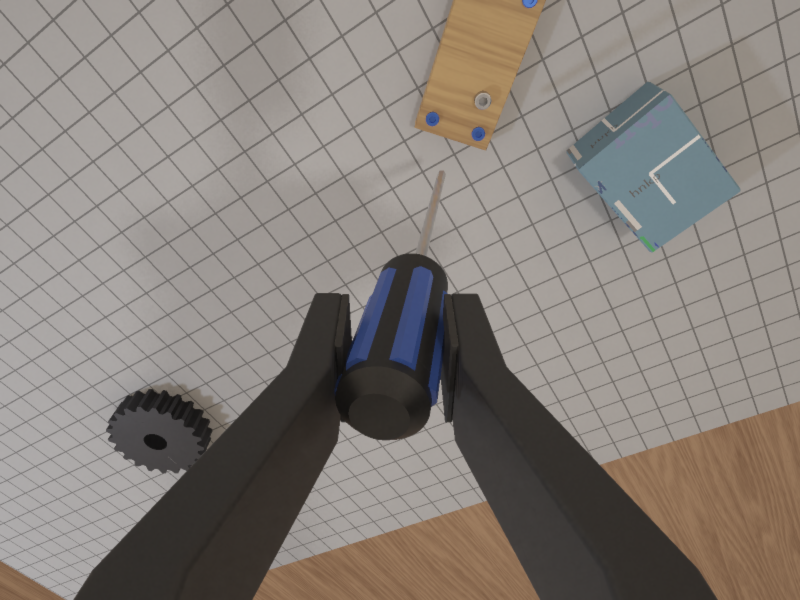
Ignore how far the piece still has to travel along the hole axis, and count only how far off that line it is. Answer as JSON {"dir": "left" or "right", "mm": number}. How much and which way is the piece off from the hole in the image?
{"dir": "left", "mm": 19}
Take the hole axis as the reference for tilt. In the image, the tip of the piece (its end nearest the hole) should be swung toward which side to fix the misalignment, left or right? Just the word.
left
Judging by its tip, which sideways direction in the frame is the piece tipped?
Right
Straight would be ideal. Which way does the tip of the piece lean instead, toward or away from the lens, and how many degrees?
Away from the lens, 3°
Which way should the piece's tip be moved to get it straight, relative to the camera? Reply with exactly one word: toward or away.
toward
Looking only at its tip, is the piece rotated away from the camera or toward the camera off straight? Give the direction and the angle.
Away from the camera, 3°
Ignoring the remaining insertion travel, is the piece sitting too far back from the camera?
Yes.
